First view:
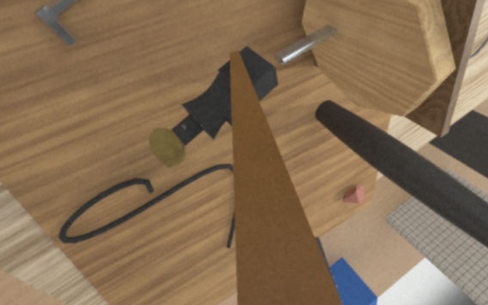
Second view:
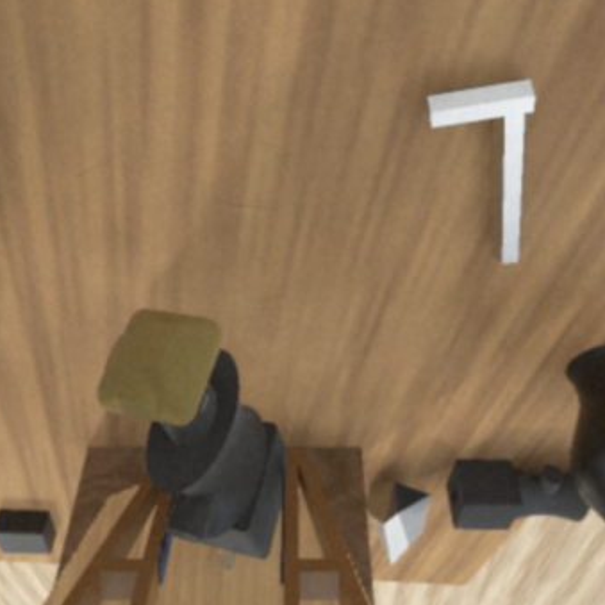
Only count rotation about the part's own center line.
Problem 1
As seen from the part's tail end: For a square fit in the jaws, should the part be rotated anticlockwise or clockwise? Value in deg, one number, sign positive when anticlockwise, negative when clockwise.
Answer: 15

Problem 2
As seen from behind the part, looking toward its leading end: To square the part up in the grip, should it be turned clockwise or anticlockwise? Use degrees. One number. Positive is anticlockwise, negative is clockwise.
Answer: 15

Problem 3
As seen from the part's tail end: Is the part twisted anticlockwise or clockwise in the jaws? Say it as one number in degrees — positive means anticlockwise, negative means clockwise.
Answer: -15
